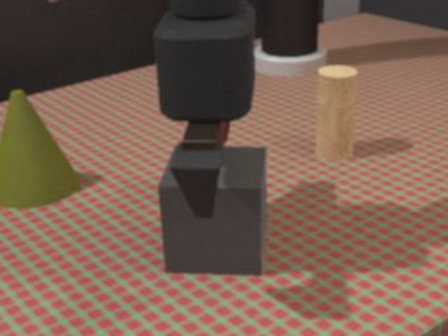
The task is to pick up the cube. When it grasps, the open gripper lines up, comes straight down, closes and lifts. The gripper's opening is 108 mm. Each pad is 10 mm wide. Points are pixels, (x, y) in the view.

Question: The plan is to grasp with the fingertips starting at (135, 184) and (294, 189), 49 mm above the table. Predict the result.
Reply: It's held firmly, and lifts cleanly.
